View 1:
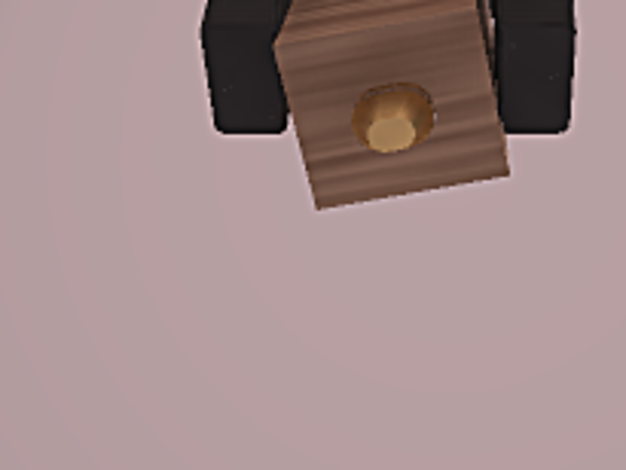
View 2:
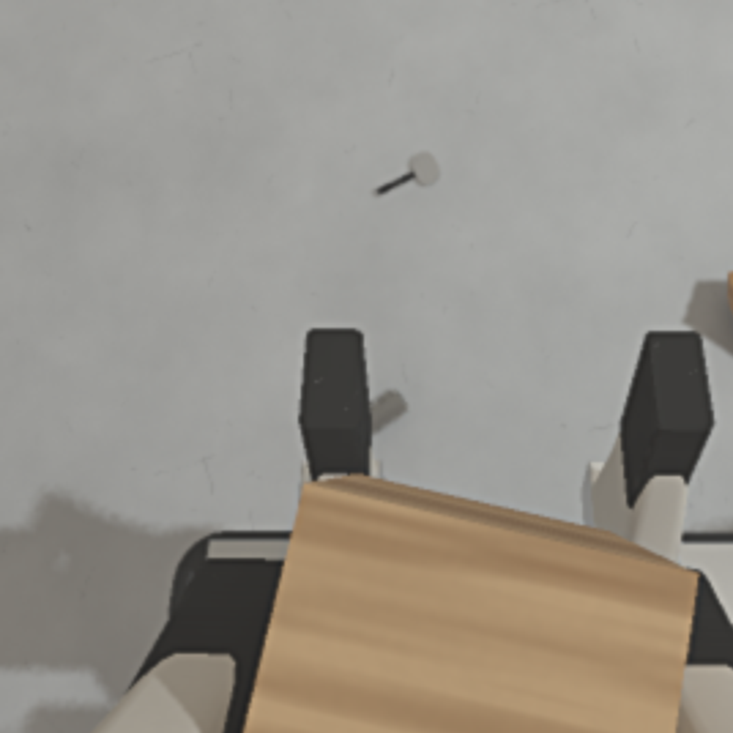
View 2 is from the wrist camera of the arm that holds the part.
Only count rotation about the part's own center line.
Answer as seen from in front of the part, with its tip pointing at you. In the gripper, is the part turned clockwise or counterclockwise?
Counterclockwise

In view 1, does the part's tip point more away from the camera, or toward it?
Toward
